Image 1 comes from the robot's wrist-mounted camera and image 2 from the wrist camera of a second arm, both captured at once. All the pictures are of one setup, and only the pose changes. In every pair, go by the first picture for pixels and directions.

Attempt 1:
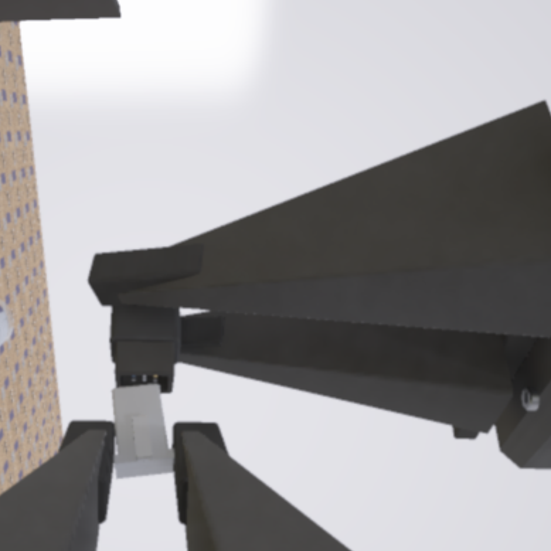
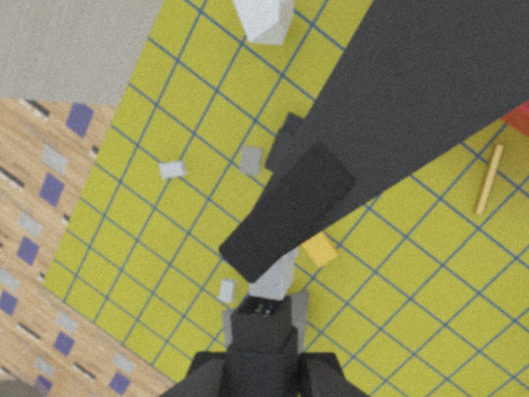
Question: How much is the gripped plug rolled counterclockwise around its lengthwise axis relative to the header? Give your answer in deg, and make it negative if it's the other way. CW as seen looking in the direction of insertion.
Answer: 0

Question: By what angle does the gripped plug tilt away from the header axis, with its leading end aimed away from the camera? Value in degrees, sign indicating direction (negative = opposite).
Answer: 5

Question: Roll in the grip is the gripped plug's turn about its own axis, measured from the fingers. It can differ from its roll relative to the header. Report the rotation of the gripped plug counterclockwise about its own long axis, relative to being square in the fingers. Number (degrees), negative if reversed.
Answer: 0

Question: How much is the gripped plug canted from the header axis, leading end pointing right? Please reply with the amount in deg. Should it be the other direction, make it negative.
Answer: -7
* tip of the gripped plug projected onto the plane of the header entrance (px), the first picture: (135, 380)

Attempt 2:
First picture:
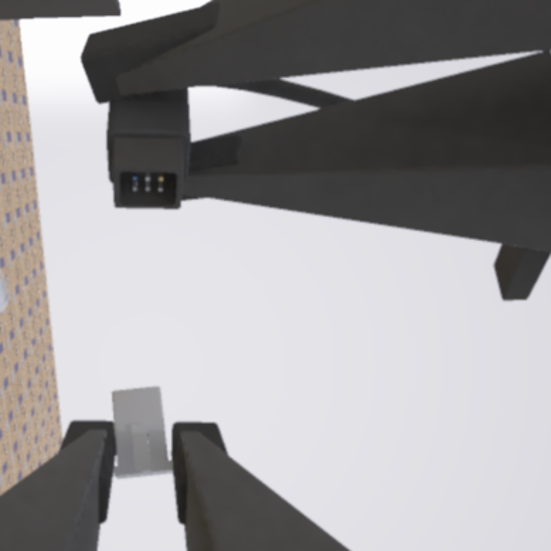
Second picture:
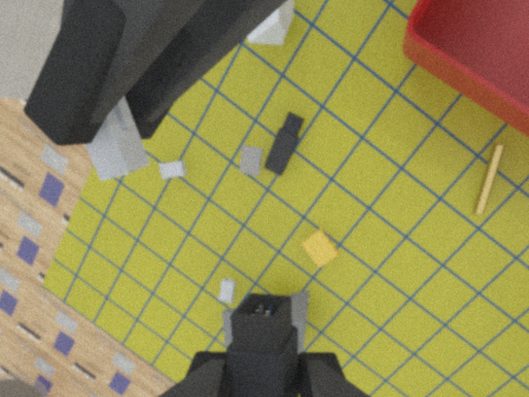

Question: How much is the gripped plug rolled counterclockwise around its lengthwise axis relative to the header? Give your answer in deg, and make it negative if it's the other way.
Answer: 4

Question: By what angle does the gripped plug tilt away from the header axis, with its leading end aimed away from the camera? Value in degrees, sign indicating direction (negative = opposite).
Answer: -13

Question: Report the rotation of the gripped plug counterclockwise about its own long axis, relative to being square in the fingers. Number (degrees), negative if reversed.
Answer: 4

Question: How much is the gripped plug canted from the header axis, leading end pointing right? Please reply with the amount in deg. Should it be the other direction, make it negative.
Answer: -7
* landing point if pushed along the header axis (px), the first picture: (139, 290)

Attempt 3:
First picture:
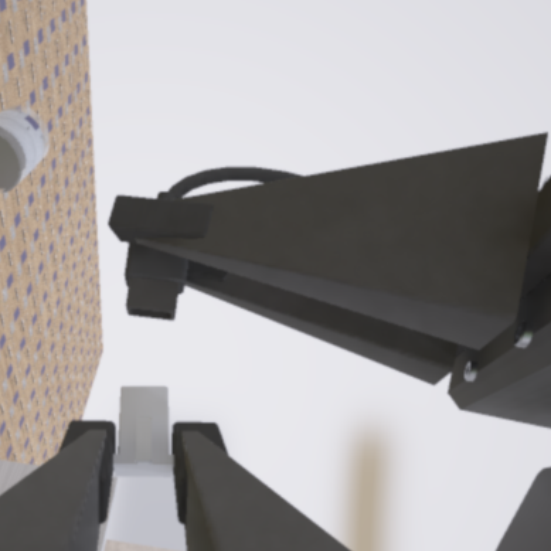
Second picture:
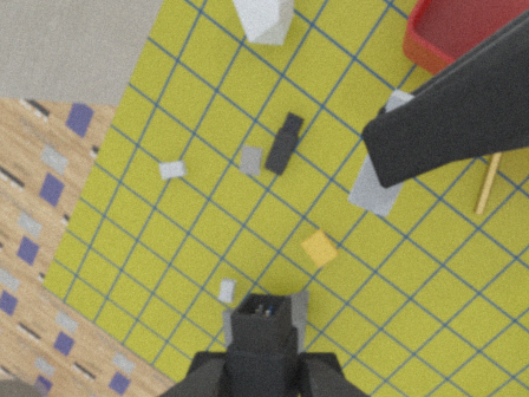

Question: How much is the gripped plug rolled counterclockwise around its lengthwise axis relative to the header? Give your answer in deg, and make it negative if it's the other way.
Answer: 0

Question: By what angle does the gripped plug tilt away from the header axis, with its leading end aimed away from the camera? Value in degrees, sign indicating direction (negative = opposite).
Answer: 22

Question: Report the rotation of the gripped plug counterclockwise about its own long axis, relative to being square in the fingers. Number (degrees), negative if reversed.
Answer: 0

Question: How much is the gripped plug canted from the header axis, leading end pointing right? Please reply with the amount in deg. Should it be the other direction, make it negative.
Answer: -6
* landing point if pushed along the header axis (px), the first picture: (157, 291)

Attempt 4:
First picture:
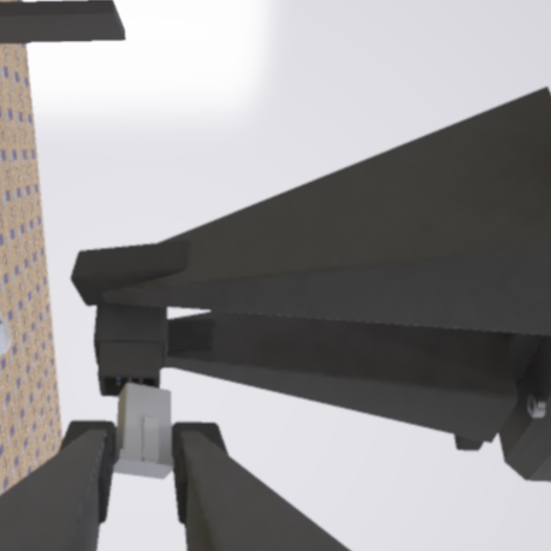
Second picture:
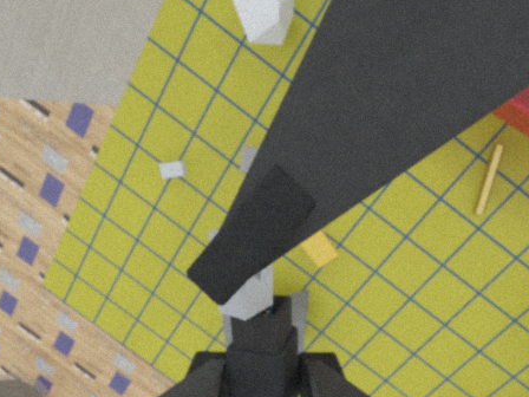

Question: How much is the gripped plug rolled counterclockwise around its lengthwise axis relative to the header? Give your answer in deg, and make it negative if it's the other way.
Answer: -18

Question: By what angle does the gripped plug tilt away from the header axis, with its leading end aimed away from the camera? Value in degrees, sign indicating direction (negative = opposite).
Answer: 1

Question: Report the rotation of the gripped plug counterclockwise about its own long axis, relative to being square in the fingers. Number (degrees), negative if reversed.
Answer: -18

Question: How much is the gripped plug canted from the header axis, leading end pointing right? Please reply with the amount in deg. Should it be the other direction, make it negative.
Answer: 0
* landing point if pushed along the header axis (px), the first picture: (144, 392)
